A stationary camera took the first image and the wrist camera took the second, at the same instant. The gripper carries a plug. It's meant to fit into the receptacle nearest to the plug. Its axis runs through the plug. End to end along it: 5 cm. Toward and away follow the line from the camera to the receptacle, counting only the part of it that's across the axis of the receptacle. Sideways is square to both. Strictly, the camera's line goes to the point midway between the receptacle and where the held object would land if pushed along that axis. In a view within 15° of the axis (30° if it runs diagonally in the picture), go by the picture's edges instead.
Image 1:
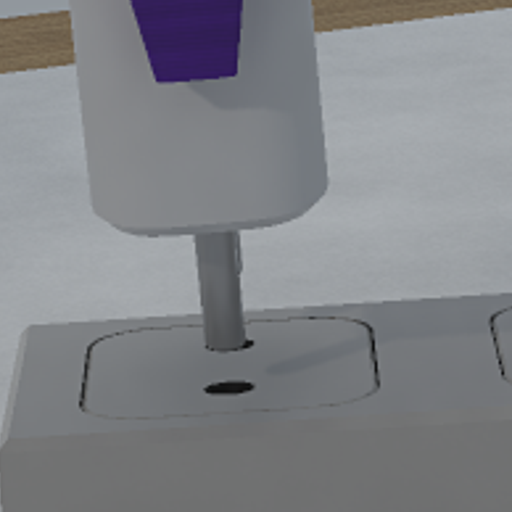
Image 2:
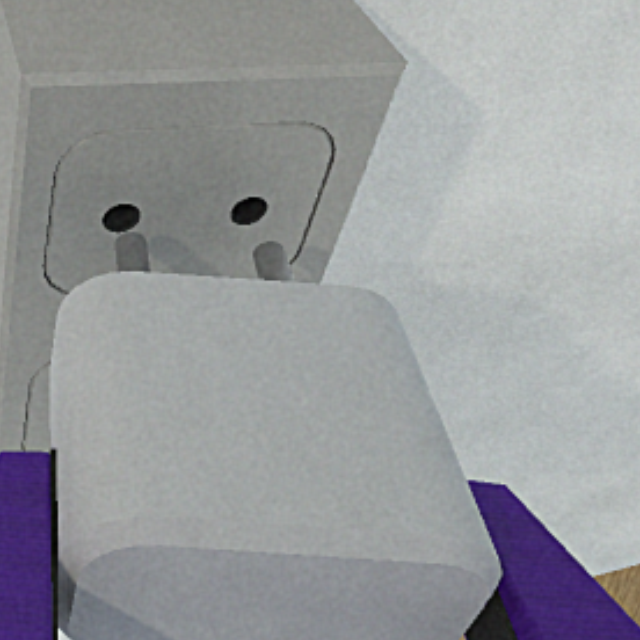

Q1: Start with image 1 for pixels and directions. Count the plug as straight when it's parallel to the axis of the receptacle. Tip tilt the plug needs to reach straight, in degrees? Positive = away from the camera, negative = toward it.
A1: -10.3°
